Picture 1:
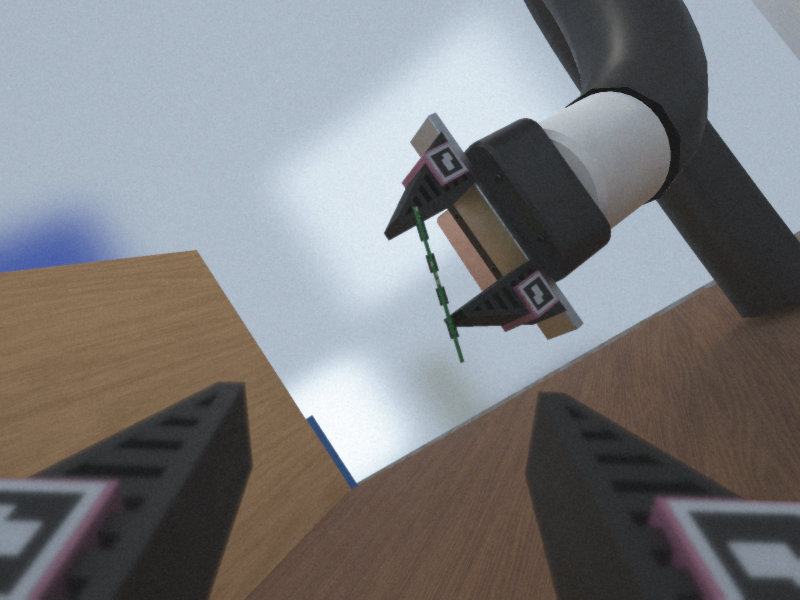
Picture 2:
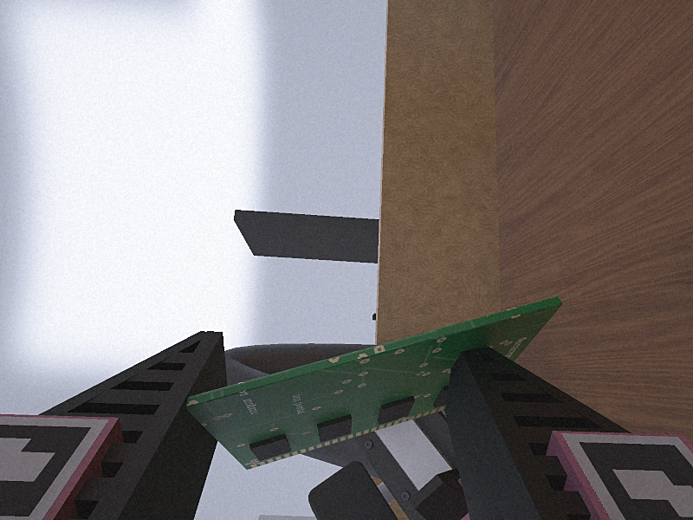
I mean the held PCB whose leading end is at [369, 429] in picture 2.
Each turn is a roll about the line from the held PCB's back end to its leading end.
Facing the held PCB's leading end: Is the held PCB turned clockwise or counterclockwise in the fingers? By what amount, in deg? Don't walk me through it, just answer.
clockwise, 17.6°
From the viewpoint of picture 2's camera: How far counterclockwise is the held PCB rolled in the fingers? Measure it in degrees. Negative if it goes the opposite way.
17.6
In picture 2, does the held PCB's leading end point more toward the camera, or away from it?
away
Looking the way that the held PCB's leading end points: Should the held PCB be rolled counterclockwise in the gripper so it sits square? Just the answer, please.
no
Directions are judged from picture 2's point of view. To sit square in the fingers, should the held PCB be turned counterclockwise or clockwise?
clockwise
